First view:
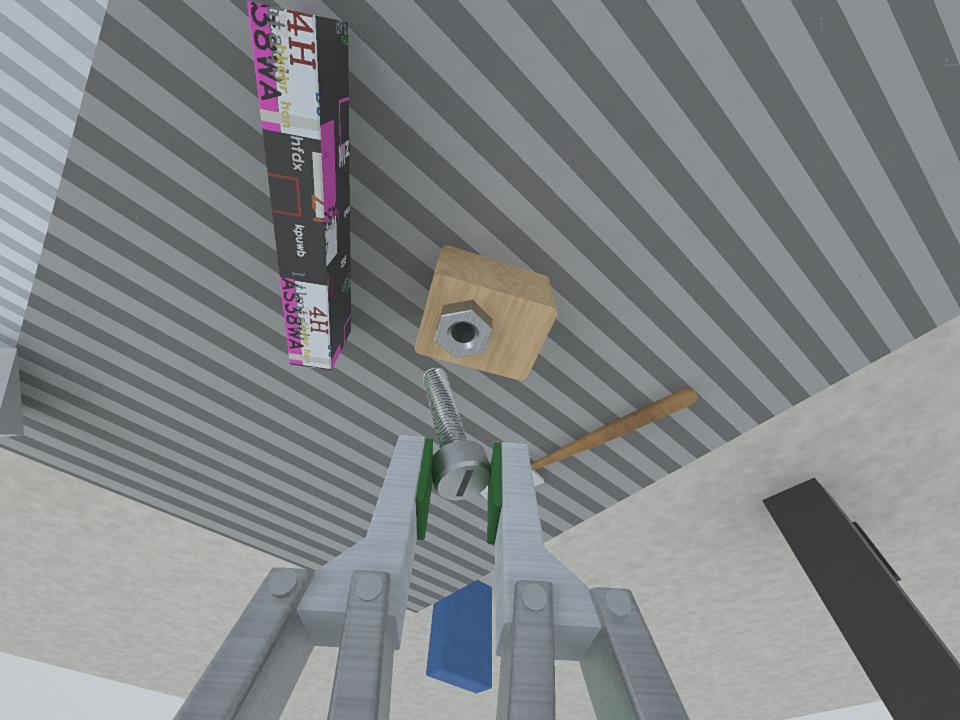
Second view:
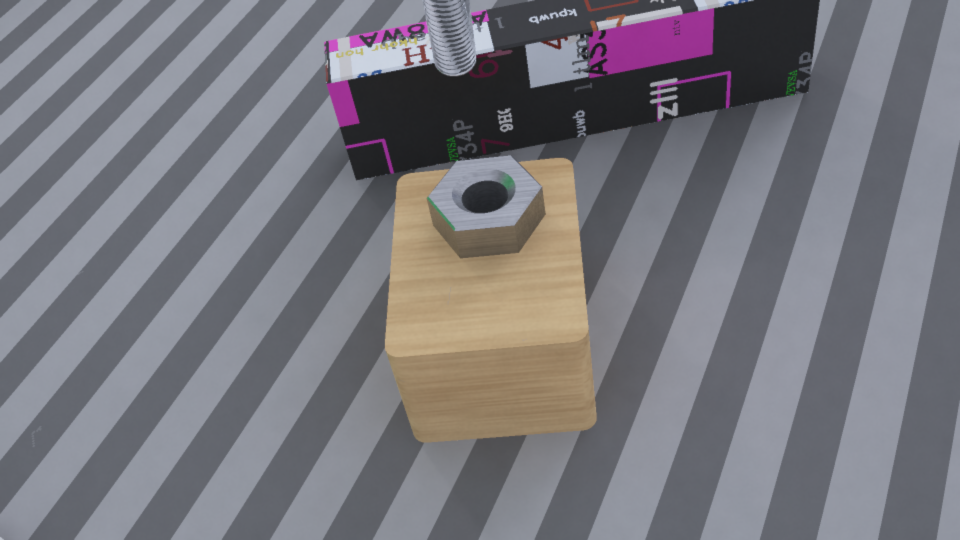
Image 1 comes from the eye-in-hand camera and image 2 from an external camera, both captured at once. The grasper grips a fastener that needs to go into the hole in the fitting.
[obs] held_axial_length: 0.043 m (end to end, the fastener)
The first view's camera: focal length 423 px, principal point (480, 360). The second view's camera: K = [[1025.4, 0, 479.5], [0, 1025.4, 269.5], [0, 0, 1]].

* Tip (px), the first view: (434, 376)
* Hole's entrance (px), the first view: (463, 335)
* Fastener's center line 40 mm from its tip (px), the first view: (461, 473)
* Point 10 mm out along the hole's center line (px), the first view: (461, 350)
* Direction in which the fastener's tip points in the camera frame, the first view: [-0.26, -0.60, 0.76]
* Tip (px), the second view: (455, 59)
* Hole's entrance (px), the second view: (483, 190)
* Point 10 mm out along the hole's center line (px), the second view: (476, 152)
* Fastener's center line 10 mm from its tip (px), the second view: (449, 24)
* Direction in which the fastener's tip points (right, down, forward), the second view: [0.08, 0.44, 0.90]
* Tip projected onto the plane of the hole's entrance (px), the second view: (475, 165)
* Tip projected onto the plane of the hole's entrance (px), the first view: (442, 333)
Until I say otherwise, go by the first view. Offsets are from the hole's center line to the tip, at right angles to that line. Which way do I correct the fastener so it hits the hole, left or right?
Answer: right
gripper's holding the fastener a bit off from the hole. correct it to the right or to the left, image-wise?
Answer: to the right
